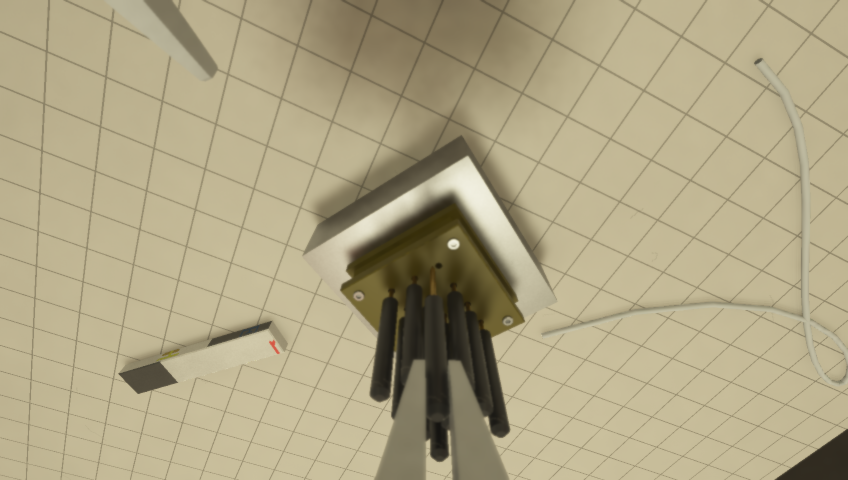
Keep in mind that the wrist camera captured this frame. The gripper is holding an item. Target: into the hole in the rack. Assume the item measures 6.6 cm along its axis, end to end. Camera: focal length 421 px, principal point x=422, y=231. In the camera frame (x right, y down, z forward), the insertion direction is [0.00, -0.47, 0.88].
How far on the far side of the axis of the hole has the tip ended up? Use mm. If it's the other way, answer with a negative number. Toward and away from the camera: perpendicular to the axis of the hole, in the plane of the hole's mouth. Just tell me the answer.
-1.7
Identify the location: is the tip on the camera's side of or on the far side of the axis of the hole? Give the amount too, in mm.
1.7 mm to the camera's side
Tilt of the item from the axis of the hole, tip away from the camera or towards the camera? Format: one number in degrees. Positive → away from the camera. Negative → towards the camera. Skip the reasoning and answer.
0
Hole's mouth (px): x=438, y=265
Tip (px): x=432, y=266
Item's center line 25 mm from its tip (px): x=433, y=308
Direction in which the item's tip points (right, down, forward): [0.00, -0.47, 0.88]
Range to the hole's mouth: 16.0 cm
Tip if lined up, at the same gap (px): x=438, y=269
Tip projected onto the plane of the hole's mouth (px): x=432, y=262
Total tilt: 0°
